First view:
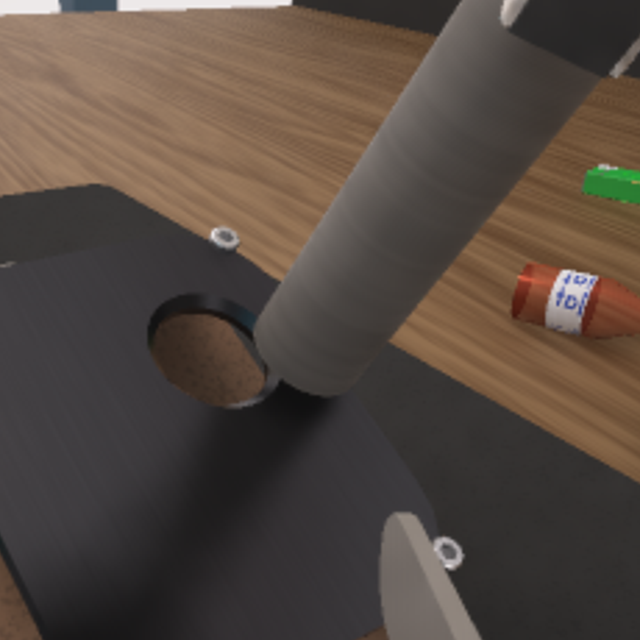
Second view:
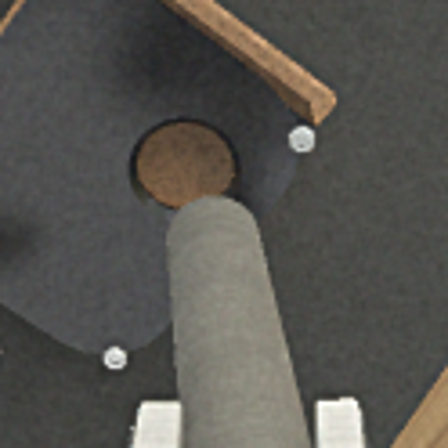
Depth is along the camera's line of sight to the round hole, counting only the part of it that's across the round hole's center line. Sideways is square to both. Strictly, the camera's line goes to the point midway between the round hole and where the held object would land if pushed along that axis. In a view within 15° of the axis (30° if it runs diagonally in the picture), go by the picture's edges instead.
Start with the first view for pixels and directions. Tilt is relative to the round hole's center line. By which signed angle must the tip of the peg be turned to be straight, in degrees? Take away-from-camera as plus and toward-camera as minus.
+5°
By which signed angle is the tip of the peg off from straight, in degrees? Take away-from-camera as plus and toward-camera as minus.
-5°
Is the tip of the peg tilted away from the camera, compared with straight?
No
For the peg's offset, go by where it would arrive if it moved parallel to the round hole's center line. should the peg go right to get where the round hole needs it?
no
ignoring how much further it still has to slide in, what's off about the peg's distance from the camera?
it's too far
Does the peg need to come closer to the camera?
Yes.
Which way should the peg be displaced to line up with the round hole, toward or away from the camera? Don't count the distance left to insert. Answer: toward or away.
toward
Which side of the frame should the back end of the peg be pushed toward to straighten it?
Left
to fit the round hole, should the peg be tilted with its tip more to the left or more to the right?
right
